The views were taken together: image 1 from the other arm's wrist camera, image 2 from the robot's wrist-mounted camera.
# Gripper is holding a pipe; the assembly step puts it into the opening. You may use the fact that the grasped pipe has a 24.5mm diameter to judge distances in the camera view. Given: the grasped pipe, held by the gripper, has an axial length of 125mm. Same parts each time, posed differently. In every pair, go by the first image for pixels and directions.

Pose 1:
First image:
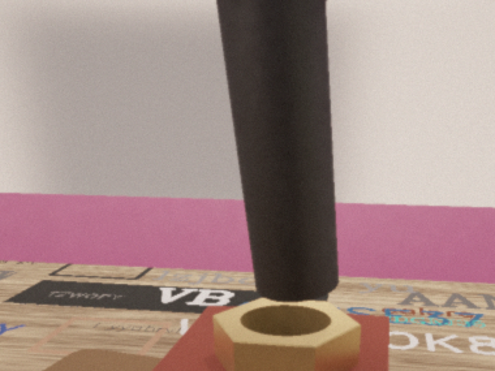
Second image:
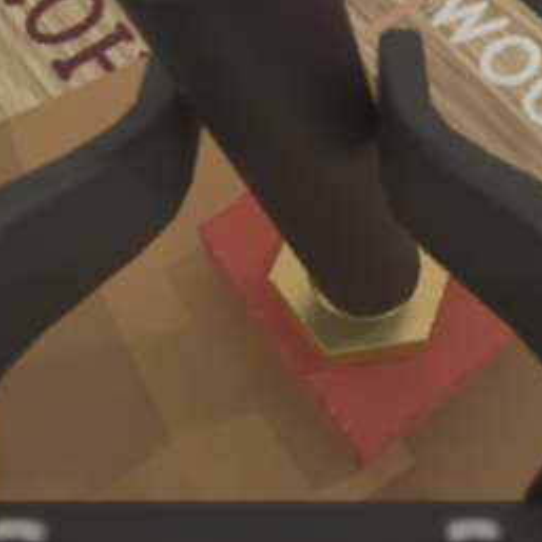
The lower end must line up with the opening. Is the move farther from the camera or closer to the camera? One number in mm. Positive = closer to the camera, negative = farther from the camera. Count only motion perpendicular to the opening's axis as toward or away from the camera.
-3.0
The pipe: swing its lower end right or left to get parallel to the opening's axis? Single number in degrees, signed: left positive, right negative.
6.0
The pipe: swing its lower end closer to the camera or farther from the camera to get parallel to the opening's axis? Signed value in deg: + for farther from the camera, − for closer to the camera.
-9.0
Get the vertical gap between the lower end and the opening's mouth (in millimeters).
12.4 mm

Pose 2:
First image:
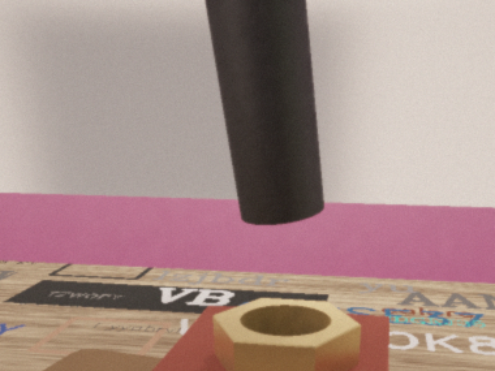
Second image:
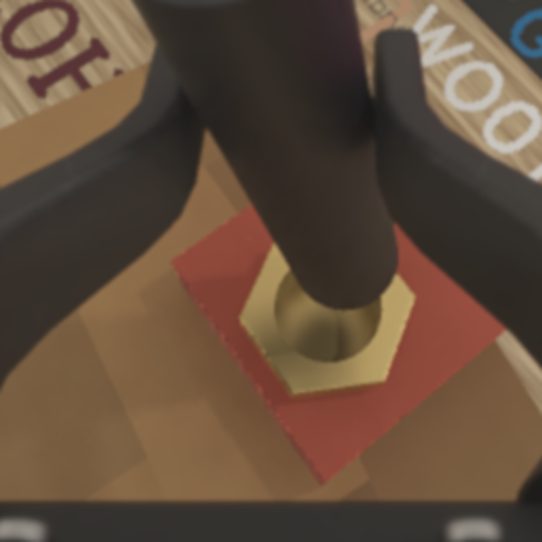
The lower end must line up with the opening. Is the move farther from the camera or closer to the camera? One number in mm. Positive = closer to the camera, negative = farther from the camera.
5.0
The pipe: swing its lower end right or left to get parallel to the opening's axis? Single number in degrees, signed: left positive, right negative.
7.7
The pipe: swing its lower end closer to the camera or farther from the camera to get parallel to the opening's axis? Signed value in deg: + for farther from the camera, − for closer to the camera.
-5.8
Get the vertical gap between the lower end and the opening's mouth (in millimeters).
31.3 mm

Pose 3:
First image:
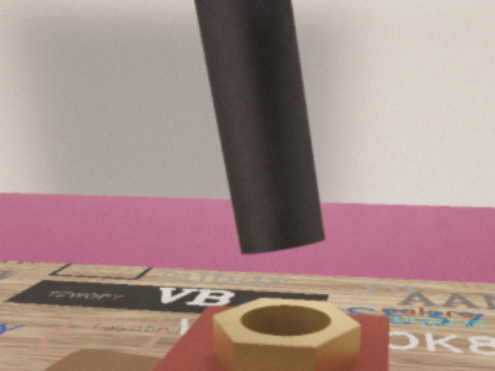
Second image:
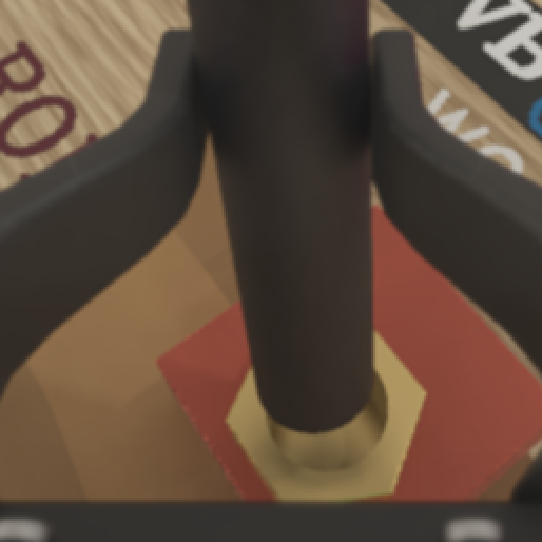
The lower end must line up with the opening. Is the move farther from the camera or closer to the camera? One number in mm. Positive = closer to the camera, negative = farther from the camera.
-2.0
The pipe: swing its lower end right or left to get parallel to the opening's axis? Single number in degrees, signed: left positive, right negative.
10.0
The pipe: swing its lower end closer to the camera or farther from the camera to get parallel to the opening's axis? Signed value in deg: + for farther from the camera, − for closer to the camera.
8.6
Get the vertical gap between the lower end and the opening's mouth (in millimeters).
22.8 mm

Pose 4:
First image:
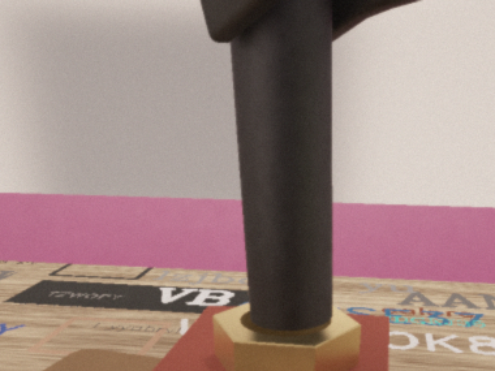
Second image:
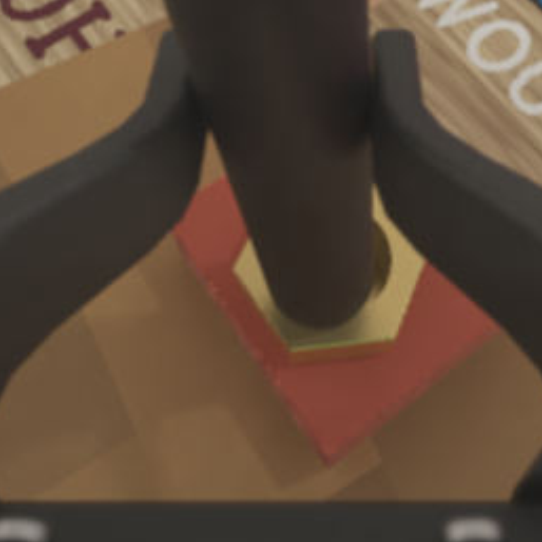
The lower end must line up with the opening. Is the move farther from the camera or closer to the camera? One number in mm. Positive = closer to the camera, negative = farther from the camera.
-5.4
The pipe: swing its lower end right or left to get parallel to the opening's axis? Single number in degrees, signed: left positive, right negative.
2.9
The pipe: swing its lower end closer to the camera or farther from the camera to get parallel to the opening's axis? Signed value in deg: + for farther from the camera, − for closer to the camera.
-1.2
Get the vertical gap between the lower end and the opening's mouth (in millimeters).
3.3 mm
